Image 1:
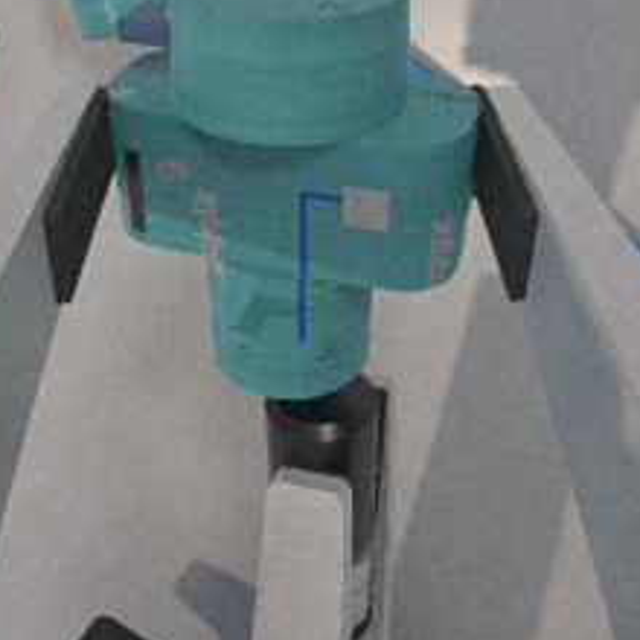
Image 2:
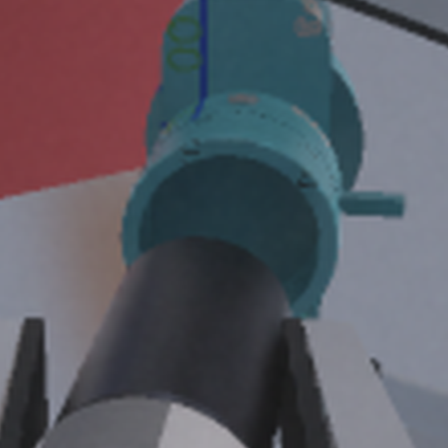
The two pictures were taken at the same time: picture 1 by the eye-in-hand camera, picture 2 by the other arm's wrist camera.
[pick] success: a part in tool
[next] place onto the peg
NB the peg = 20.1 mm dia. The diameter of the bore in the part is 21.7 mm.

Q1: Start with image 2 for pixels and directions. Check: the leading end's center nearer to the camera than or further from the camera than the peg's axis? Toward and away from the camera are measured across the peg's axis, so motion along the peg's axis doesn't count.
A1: nearer

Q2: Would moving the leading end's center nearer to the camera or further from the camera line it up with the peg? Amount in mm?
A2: 4.9 mm further

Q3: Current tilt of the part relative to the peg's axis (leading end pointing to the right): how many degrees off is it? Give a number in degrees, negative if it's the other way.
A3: 0.7

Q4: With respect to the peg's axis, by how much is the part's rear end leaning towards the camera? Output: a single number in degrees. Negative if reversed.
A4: -1.4

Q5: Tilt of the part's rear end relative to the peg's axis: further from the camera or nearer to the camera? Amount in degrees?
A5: 1.4 degrees further
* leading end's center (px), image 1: (290, 346)
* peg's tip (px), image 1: (321, 391)
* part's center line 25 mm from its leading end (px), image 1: (290, 220)
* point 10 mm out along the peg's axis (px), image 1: (320, 348)
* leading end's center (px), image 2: (229, 243)
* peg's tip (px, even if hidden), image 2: (203, 314)
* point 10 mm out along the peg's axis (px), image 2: (213, 280)
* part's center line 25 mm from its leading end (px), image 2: (244, 182)
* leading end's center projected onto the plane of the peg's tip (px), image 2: (219, 277)
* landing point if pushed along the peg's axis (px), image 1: (292, 393)

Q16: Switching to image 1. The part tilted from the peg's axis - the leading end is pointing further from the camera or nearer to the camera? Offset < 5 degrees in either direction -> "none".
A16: none

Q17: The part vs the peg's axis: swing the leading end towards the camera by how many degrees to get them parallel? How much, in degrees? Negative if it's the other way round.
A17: -0.6
